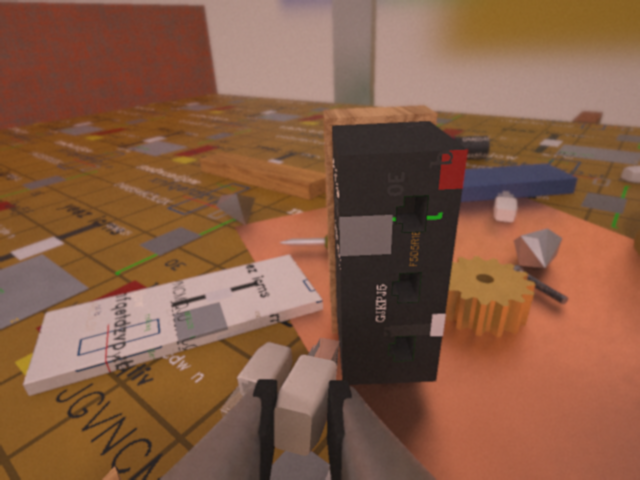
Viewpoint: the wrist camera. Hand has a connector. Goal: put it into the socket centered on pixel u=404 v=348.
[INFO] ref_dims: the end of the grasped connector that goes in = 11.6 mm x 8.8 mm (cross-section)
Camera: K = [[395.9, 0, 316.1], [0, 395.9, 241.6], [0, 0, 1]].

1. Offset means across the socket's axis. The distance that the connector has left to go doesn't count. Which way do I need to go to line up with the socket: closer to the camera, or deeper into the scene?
Deeper into the scene.
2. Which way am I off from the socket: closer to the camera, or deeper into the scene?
Closer to the camera.
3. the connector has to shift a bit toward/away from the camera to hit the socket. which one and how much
away, 15 mm
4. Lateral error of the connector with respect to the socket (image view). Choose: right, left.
Left
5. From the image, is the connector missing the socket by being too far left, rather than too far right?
Yes
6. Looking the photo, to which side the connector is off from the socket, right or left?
Left
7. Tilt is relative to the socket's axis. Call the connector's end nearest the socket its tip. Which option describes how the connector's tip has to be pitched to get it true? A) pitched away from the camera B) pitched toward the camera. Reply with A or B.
B
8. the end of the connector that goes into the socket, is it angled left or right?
right
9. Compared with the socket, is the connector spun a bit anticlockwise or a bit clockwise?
clockwise
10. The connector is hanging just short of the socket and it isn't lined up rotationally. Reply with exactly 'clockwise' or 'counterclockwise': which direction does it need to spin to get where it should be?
counterclockwise
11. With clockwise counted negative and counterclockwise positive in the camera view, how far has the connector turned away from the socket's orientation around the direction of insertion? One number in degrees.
-4.4°
